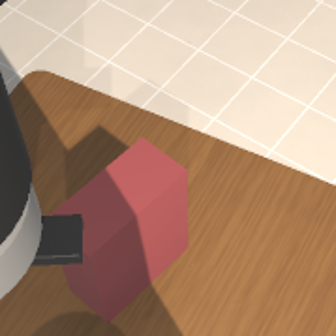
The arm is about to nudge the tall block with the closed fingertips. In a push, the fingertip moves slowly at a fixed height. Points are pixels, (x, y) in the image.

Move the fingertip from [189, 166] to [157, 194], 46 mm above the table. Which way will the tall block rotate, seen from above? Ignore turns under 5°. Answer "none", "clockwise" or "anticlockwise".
none
